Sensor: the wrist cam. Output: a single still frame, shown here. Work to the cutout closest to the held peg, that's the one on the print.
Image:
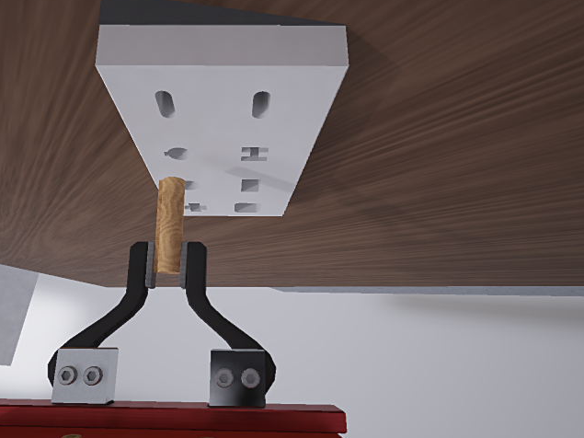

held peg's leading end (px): [174, 180]
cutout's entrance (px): [179, 154]
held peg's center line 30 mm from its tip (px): [169, 262]
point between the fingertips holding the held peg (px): [169, 243]
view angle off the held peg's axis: 69 degrees
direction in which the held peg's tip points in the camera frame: [0.02, -0.99, 0.17]
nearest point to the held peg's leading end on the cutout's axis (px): [178, 182]
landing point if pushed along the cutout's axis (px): [175, 152]

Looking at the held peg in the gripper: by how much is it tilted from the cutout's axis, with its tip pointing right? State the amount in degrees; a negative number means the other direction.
0

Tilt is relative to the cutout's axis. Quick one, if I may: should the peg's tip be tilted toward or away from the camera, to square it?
Away

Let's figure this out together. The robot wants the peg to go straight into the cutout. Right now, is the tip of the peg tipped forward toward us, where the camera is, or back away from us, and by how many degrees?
Forward toward us, 3 degrees.
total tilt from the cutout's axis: 3 degrees
